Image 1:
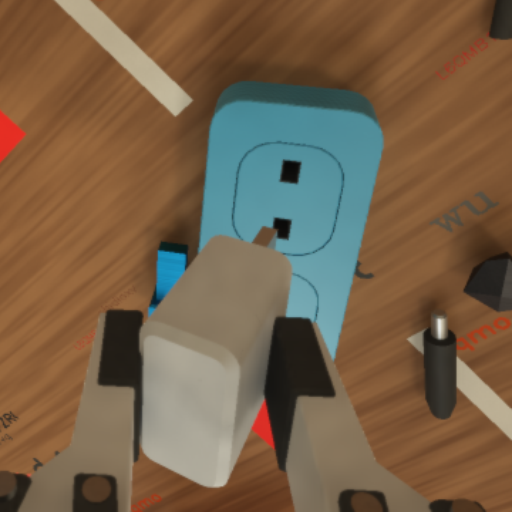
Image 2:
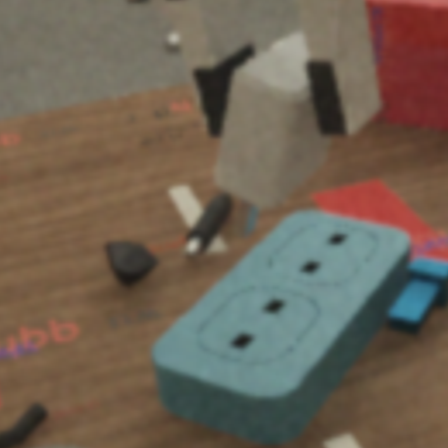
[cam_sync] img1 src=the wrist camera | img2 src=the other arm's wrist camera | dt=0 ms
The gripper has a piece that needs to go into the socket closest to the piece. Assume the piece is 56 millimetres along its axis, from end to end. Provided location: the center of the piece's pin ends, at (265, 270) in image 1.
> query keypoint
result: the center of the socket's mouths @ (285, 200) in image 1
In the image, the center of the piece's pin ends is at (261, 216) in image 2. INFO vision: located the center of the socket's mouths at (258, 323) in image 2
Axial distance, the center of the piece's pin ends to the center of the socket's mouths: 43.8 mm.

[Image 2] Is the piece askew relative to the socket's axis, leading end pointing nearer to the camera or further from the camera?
further
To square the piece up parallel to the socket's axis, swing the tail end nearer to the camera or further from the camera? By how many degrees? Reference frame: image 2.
8° further
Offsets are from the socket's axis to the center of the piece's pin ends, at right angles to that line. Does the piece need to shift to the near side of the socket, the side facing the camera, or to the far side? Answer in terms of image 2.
far
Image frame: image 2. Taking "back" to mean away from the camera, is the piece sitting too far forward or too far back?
too far forward
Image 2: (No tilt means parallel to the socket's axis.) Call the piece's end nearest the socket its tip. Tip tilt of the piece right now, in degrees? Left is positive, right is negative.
+14°
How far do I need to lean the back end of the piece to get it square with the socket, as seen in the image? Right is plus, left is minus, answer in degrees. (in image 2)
-14°
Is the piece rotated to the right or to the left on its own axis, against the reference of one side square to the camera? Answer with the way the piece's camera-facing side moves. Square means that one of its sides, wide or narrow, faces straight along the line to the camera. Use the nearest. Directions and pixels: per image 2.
left
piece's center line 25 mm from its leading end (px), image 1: (233, 324)
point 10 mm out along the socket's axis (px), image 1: (285, 215)
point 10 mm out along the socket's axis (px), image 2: (256, 299)
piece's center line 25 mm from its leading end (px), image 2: (275, 150)
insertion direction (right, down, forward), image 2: [0.01, 0.90, 0.43]
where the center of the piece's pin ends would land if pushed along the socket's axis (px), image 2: (270, 329)
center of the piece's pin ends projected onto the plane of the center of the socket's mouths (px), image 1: (270, 195)
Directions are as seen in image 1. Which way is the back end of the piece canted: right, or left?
It's canted left.
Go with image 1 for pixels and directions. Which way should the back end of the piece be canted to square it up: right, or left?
It should be canted right.
